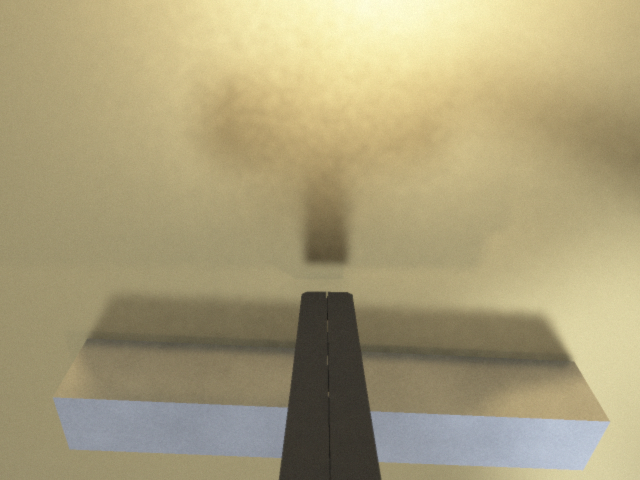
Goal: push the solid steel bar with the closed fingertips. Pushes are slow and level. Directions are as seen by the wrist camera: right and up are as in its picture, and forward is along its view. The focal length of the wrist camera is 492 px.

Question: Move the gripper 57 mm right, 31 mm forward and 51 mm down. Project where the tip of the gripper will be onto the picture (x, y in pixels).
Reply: [496, 439]

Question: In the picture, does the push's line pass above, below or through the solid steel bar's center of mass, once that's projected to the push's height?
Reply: Above it

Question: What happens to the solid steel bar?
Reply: It slides, and turns clockwise by about 20° (seen from above).
